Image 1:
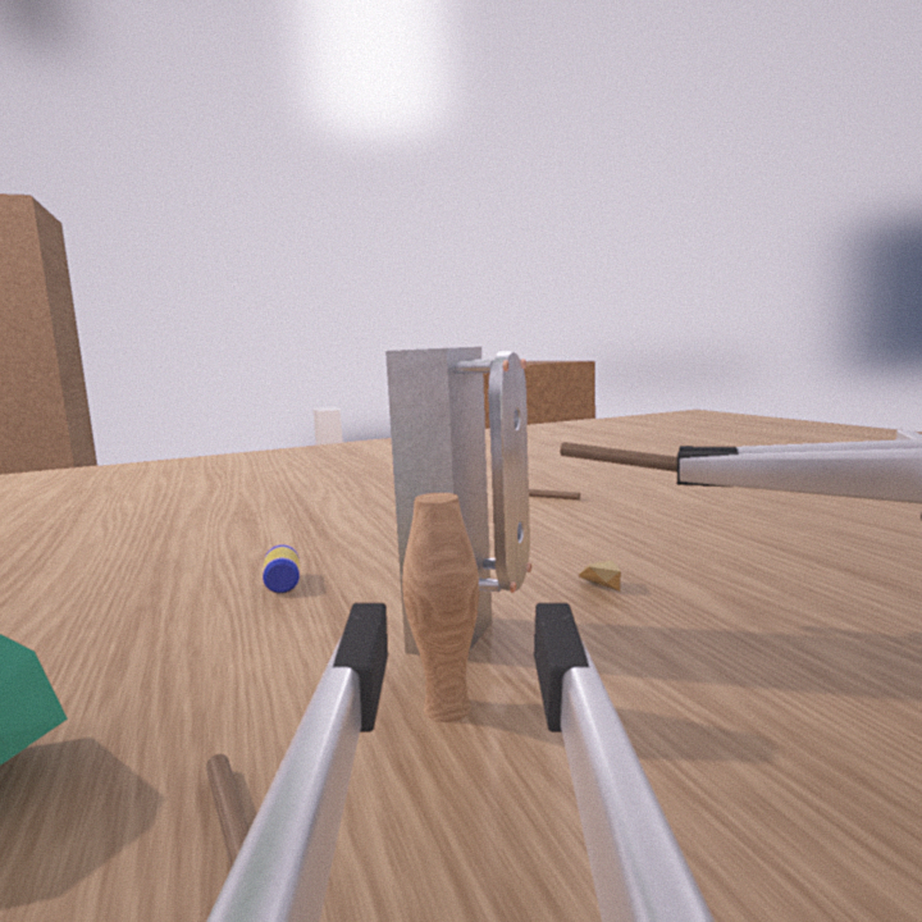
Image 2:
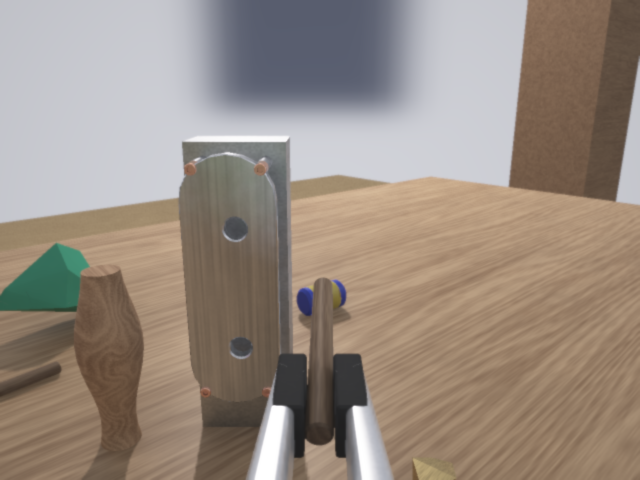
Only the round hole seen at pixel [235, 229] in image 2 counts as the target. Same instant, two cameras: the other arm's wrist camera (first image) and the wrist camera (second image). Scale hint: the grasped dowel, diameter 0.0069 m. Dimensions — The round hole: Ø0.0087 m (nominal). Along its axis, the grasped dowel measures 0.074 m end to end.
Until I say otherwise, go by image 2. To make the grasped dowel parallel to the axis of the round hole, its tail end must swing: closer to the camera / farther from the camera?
Closer

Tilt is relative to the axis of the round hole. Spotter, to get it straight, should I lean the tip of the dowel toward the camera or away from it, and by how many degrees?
Away from the camera, 6.8°

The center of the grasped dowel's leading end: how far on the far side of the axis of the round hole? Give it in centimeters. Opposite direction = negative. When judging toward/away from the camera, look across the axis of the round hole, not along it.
0.9
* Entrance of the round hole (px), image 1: [517, 418]
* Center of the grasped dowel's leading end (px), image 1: [561, 448]
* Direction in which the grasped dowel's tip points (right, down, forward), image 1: [-0.92, -0.14, 0.36]
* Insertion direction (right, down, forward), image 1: [-0.93, -0.02, 0.37]
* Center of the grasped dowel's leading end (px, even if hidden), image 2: [323, 285]
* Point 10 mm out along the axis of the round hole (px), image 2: [230, 236]
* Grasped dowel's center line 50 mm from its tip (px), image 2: [320, 370]
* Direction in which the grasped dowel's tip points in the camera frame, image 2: [0.02, -0.38, 0.92]
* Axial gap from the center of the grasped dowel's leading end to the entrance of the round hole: 1.1 cm
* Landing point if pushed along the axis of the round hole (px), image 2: [322, 274]
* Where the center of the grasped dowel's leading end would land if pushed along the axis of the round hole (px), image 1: [537, 448]

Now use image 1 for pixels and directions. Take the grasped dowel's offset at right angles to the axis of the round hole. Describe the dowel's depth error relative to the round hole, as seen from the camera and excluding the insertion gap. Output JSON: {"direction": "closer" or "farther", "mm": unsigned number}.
{"direction": "farther", "mm": 35}

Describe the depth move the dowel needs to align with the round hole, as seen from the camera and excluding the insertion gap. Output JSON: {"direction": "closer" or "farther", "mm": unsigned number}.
{"direction": "closer", "mm": 35}
